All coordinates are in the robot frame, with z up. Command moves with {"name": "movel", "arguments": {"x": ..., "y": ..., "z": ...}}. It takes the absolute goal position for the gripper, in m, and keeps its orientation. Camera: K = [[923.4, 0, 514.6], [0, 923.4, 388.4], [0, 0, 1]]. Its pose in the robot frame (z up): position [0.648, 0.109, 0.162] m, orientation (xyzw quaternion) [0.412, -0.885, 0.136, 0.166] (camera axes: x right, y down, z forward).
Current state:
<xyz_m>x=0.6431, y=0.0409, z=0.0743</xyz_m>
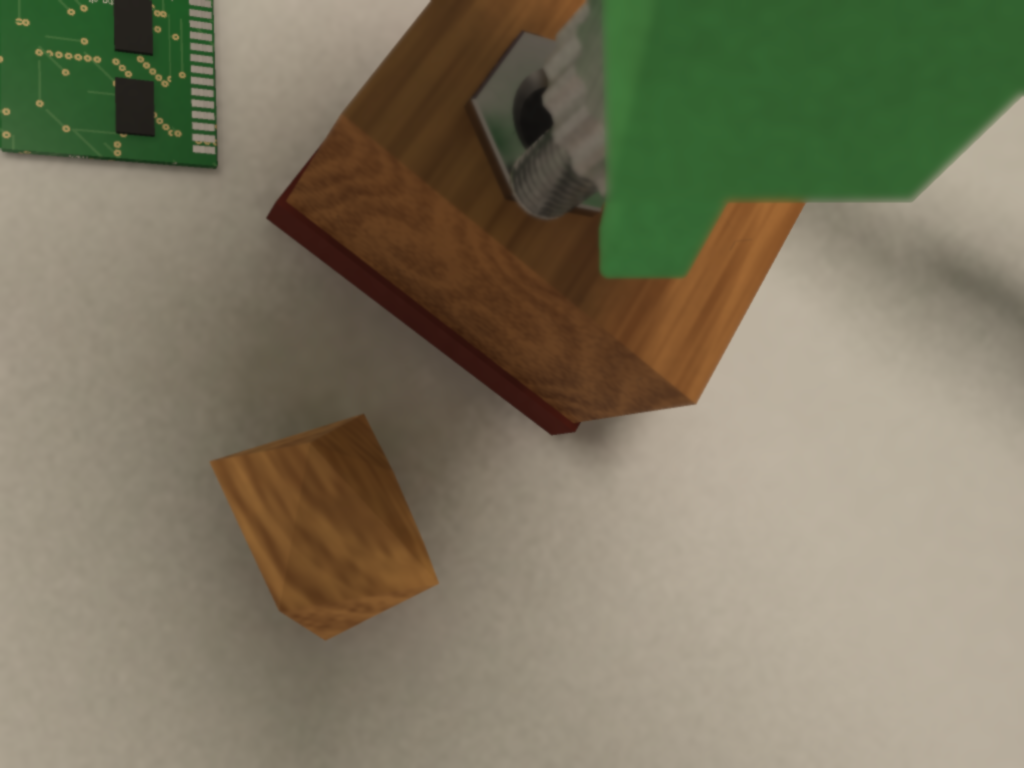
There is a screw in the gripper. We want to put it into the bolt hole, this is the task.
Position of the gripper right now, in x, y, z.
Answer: x=0.6431, y=0.0409, z=0.0743
